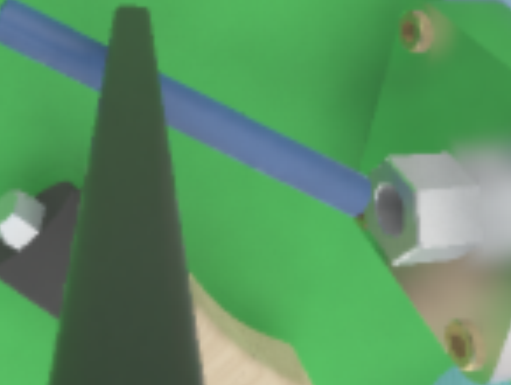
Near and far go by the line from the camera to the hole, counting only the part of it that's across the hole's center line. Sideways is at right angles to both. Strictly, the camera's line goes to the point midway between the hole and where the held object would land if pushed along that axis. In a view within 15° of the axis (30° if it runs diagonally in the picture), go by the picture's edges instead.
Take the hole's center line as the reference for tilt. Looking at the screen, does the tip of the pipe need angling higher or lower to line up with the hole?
Higher
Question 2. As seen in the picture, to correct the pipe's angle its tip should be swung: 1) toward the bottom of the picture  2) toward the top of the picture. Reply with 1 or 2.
2
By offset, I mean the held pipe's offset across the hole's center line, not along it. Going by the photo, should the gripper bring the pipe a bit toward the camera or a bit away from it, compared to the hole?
A bit toward the camera, 3 mm.
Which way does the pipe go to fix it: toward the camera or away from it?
Toward the camera, 3 mm.
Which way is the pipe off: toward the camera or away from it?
Away from the camera, 3 mm.
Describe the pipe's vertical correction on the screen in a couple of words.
Move it down
